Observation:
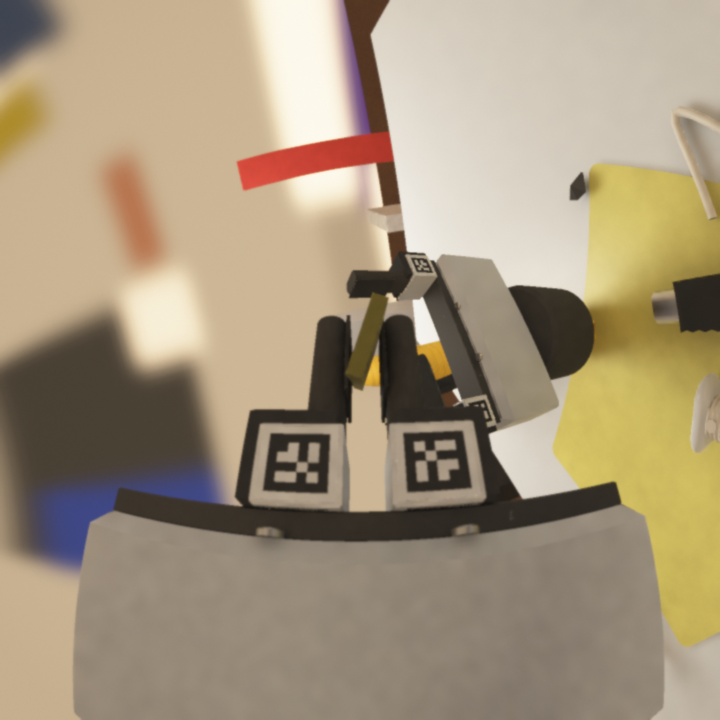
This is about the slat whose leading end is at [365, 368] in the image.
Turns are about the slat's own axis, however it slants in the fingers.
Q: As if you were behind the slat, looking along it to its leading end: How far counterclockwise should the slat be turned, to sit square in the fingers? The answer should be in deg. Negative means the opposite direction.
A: 18.8

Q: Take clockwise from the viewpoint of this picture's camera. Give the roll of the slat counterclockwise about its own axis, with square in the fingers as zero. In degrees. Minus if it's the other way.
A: -18.8

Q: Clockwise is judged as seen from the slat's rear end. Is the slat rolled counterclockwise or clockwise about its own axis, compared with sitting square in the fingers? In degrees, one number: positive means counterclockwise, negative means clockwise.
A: -18.8

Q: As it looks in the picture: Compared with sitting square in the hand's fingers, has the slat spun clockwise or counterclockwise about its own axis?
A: Clockwise
